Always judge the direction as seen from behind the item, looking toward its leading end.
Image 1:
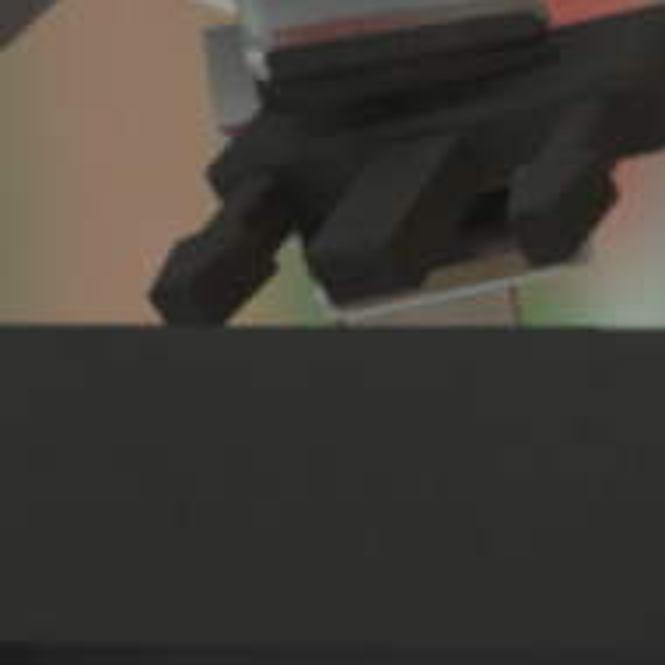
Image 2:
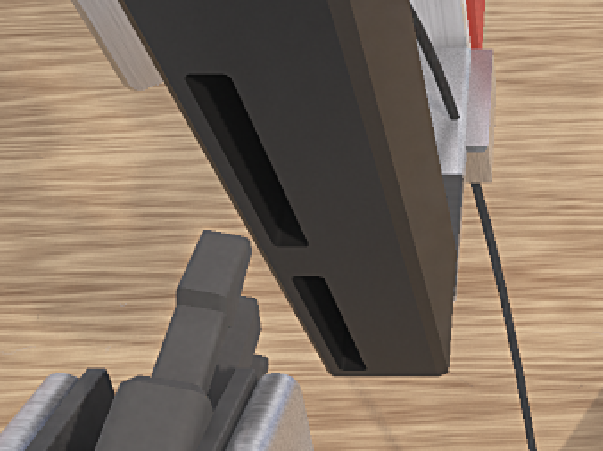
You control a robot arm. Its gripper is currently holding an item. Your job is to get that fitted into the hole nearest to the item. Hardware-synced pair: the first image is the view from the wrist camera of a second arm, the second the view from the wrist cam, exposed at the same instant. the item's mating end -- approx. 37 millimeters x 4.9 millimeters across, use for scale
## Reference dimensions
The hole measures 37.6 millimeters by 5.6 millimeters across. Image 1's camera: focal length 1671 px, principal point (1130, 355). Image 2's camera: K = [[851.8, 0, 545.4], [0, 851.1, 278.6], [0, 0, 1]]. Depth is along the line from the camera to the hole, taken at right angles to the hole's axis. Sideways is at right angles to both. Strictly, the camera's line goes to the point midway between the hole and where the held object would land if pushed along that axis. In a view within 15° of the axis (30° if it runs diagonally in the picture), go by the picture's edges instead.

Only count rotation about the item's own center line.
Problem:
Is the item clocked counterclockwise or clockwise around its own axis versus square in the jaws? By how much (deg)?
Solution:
Clockwise, 13°

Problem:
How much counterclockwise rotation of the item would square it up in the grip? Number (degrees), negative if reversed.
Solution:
13
